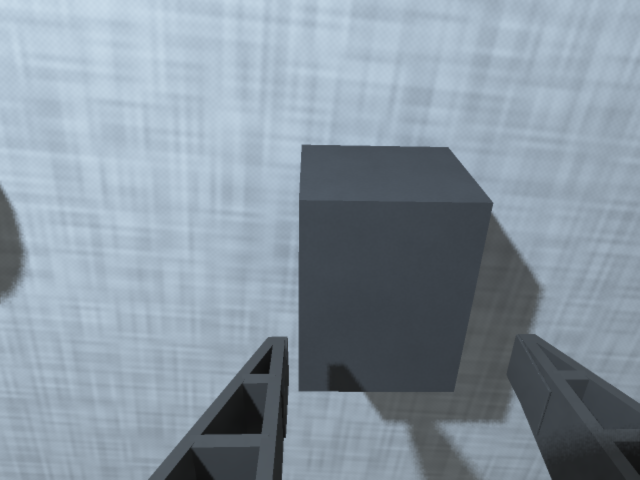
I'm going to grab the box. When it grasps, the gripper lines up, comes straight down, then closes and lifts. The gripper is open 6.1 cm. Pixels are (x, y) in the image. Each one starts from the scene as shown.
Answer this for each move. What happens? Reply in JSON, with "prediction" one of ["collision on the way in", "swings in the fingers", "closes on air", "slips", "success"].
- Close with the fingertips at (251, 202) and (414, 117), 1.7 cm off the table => {"prediction": "slips"}
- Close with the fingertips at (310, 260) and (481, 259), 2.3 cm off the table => {"prediction": "collision on the way in"}
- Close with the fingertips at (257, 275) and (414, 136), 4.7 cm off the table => {"prediction": "slips"}
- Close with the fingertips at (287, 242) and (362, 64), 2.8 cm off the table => {"prediction": "collision on the way in"}
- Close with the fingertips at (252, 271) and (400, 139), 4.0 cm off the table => {"prediction": "slips"}
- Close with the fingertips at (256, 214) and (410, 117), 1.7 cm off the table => {"prediction": "slips"}
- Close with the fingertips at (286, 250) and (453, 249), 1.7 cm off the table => {"prediction": "success"}
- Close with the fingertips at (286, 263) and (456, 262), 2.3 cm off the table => {"prediction": "success"}
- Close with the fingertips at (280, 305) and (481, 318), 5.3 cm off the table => {"prediction": "closes on air"}
